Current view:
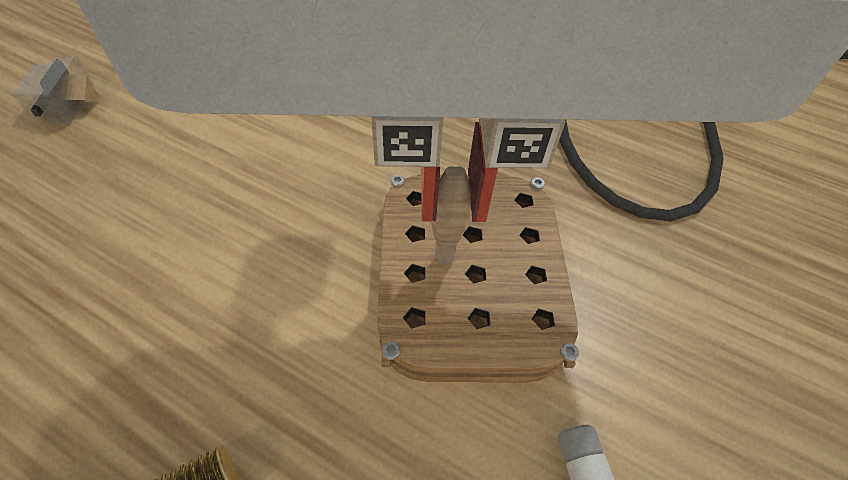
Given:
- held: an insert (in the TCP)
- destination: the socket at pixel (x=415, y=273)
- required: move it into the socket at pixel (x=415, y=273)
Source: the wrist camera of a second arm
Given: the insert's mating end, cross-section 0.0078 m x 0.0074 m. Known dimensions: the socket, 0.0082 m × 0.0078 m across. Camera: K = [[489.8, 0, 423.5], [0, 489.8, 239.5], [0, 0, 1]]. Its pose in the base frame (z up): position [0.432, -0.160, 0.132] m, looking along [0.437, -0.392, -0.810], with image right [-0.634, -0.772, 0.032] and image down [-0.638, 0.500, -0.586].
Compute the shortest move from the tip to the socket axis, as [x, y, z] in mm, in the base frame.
[2.0, 13.1, 0.0]
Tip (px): [445, 256]
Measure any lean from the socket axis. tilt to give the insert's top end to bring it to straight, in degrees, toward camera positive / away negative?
-3°
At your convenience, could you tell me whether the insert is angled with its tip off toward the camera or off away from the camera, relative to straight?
Away
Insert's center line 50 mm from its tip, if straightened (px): [456, 165]
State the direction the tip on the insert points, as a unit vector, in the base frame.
[0.04, -0.04, -1.00]
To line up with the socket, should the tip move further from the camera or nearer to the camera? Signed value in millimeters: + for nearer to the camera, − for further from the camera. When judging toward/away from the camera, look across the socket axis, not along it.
+7.6
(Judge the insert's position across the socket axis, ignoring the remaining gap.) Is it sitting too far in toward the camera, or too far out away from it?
Too far out away from it
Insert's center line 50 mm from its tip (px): [455, 171]
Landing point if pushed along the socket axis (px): [444, 258]
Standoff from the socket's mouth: 1.5 mm
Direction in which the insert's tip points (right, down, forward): [-0.02, 0.54, 0.84]
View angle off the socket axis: 32°
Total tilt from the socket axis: 3°
